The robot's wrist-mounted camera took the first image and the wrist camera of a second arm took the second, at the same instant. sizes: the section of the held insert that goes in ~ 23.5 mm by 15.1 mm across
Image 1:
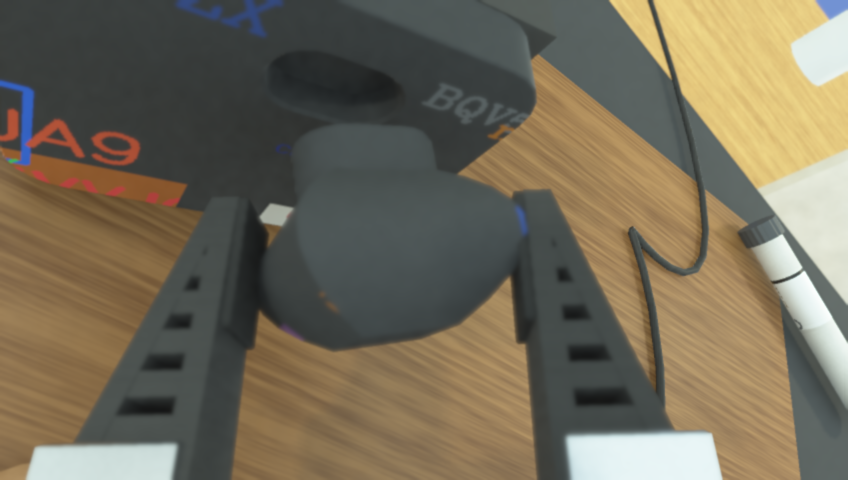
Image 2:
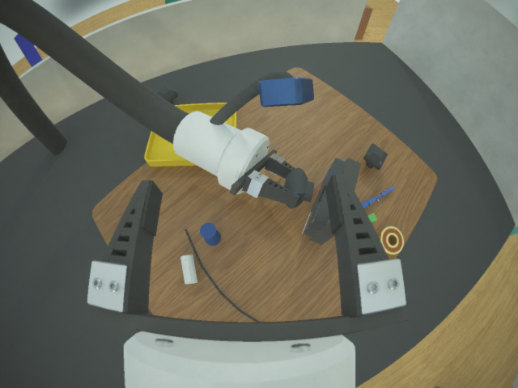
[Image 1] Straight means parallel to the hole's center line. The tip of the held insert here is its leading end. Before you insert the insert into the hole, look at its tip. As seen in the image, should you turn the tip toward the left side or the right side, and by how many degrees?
The right side, 7 degrees
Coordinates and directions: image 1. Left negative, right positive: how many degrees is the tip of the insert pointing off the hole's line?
-7°
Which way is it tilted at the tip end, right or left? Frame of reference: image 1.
left
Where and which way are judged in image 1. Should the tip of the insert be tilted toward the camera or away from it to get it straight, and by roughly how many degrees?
Away from the camera, 8°
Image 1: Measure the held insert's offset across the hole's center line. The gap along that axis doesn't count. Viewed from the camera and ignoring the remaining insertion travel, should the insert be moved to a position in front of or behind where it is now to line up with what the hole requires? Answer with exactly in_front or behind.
behind
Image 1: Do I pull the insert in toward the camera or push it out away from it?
Push it out away from the camera, 1.0 mm.
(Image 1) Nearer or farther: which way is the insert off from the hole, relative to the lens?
Nearer
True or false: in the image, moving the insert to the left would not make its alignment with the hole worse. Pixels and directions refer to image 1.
True
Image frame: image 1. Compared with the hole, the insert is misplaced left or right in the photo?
Right
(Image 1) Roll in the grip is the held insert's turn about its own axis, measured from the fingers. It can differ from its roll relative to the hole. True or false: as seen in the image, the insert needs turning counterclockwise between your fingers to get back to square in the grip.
True
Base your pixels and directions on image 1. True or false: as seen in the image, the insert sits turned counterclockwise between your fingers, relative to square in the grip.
False
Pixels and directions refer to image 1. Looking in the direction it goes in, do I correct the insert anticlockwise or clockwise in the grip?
anticlockwise
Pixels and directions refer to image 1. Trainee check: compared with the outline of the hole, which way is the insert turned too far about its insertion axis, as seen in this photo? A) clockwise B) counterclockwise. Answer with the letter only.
B
